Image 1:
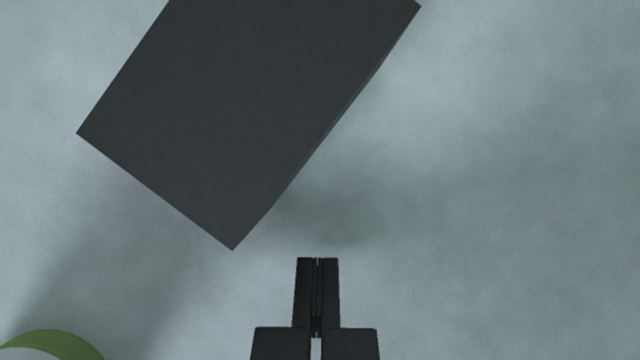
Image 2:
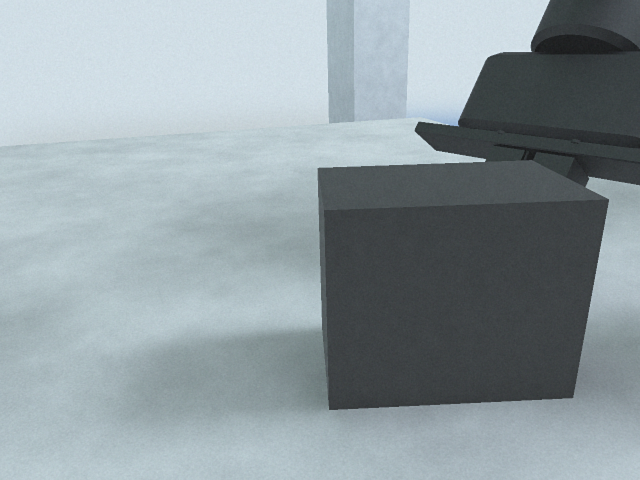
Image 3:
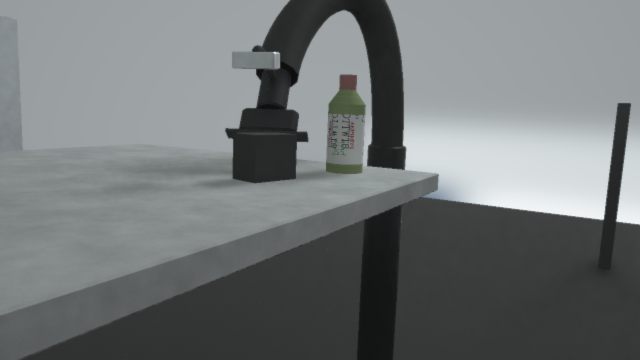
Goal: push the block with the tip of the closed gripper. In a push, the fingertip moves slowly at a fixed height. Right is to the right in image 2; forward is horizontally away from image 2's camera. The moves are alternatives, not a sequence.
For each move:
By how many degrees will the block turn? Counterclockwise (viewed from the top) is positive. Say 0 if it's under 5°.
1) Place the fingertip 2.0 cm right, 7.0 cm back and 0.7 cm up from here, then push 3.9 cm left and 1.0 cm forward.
0
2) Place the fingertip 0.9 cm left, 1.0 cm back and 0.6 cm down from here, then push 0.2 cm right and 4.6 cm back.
-33
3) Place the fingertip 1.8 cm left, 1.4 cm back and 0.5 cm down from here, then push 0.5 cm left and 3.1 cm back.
-22
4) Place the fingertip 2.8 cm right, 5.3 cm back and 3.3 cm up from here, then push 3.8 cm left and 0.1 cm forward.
0
